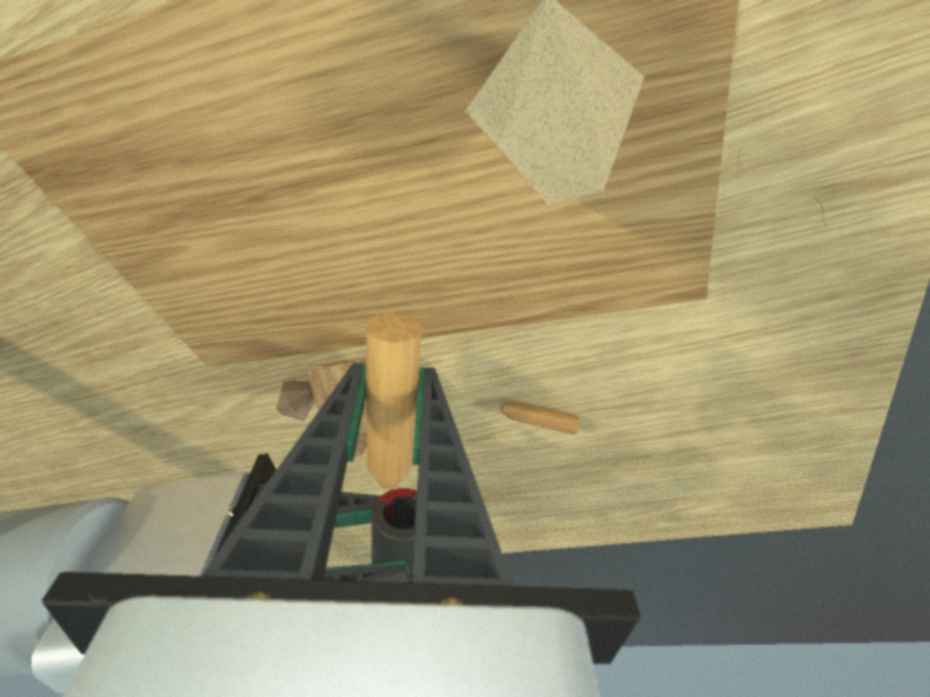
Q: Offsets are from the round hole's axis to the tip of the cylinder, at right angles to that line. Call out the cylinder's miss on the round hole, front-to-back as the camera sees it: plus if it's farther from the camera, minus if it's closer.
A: -8 mm
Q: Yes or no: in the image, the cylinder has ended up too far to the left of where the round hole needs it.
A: Yes
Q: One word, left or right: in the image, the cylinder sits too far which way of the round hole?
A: left
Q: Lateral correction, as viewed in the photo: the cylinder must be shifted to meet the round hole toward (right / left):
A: Right
